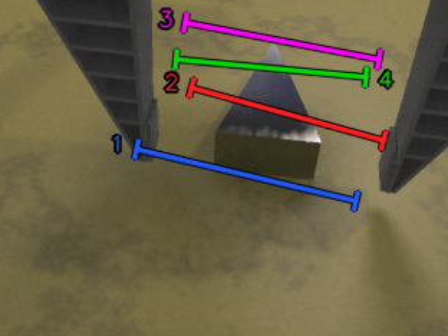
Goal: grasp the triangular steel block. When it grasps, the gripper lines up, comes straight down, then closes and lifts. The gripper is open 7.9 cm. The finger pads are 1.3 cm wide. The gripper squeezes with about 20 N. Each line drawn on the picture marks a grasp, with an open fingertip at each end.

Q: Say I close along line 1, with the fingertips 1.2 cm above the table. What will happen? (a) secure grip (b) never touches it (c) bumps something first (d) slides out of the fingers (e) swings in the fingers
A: b
